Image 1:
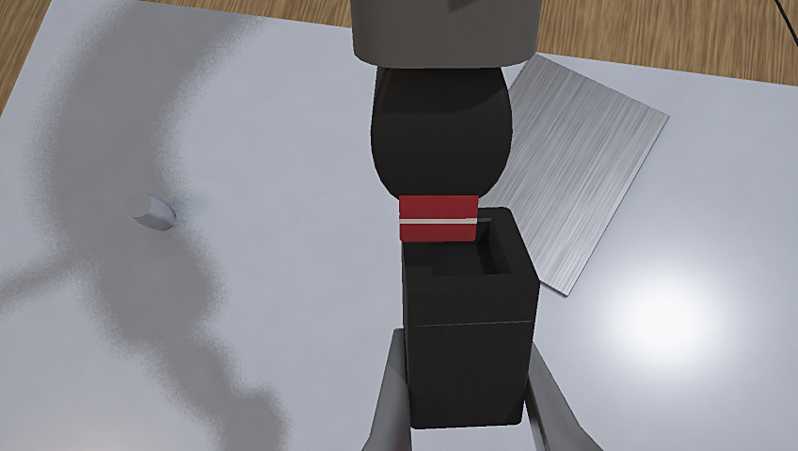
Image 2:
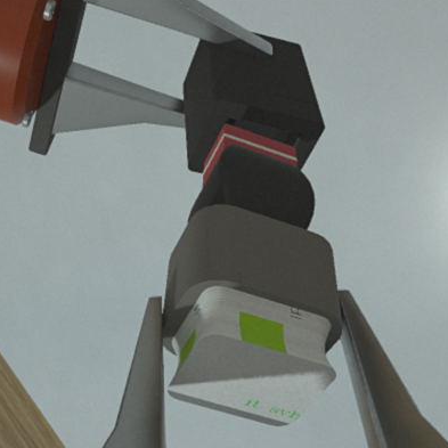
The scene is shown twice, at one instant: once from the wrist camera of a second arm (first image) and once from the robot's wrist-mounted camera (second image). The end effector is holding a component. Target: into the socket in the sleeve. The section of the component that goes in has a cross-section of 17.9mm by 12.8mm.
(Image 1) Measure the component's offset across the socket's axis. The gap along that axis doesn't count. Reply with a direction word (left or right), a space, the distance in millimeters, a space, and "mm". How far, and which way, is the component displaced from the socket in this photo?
left 5.6 mm
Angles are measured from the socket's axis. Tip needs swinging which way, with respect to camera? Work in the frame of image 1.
Toward the camera.
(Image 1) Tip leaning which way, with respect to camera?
Away from the camera.
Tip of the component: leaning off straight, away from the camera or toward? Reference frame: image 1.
Away
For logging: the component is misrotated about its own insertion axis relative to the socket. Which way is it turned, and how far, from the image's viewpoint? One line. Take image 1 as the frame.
clockwise 3 degrees
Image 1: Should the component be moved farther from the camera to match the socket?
Yes
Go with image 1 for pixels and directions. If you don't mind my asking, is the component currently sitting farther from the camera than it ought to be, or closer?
closer
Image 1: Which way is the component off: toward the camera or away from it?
Toward the camera, 6.2 mm.
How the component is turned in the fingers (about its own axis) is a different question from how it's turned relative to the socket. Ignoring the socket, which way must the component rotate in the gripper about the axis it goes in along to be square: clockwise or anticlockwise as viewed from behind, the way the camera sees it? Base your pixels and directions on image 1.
anticlockwise
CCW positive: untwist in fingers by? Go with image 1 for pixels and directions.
+21°
